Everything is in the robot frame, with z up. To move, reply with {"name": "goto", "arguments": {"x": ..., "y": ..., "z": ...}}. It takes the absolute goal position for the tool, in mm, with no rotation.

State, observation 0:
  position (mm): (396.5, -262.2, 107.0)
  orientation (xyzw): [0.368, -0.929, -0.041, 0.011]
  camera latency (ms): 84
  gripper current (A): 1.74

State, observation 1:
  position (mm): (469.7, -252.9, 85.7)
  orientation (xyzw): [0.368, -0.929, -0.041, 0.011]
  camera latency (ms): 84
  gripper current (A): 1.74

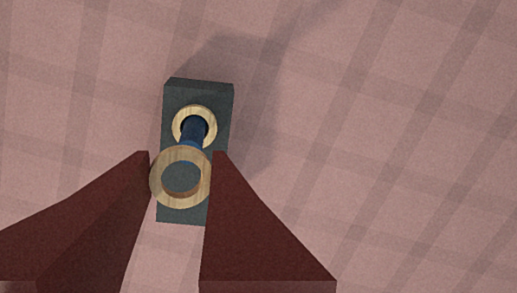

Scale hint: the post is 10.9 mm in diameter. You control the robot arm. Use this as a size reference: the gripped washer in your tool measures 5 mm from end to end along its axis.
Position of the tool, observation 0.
(396.5, -262.2, 107.0)
